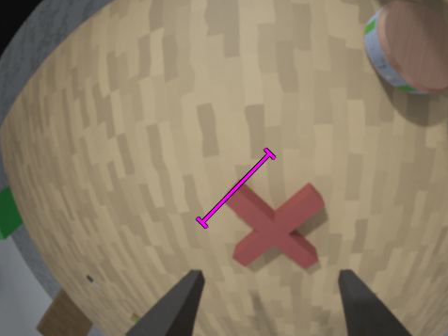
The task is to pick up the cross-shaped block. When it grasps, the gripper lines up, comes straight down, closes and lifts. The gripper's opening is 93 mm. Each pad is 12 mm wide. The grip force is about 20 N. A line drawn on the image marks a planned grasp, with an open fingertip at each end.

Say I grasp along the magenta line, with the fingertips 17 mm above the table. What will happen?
It's held firmly, and lifts cleanly.
